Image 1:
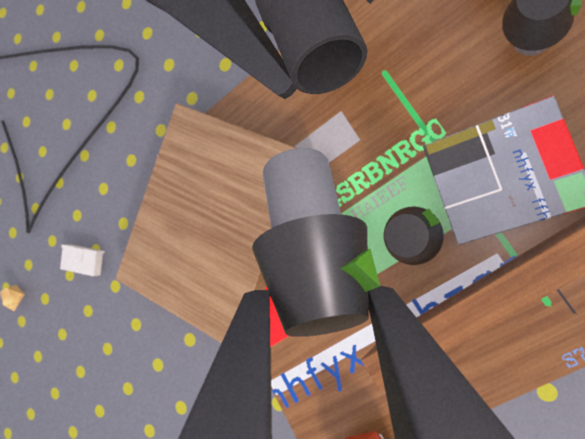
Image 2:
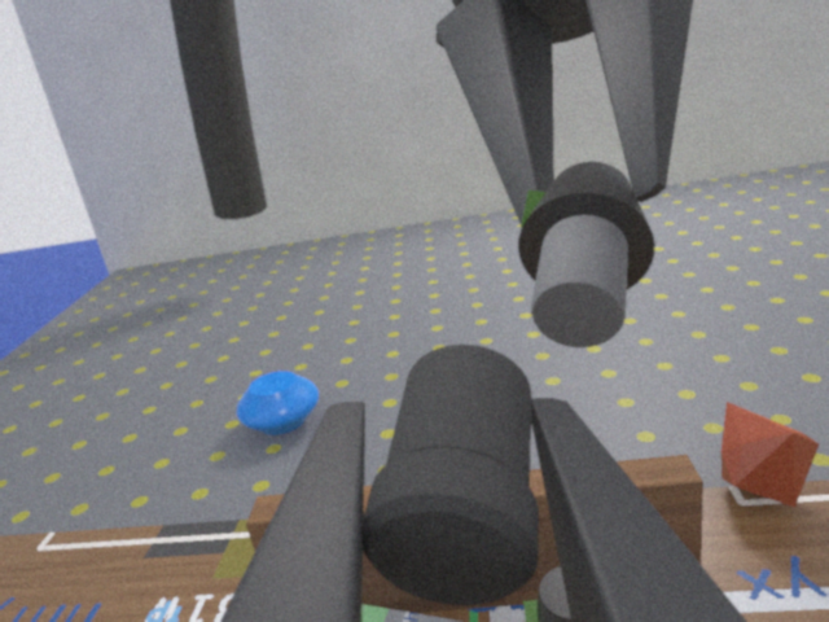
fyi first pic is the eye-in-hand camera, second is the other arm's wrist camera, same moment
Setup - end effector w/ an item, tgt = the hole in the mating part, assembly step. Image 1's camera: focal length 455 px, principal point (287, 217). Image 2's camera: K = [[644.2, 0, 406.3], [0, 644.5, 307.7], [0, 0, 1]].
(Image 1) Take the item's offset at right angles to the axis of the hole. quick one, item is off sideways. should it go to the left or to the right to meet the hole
to the right

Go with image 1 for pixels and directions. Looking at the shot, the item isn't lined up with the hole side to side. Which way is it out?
Left

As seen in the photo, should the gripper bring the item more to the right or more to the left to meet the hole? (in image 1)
It should bring it more to the right.

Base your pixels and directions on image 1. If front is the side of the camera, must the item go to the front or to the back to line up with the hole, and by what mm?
To the front, 6.1 mm.

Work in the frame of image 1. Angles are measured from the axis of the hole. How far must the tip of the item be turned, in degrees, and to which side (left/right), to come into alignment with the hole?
8 degrees, left

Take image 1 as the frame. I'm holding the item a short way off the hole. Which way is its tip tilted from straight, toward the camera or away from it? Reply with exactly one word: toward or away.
away

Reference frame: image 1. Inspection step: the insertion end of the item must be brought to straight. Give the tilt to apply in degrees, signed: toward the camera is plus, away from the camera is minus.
3°

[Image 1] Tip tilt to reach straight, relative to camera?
3° toward the camera.
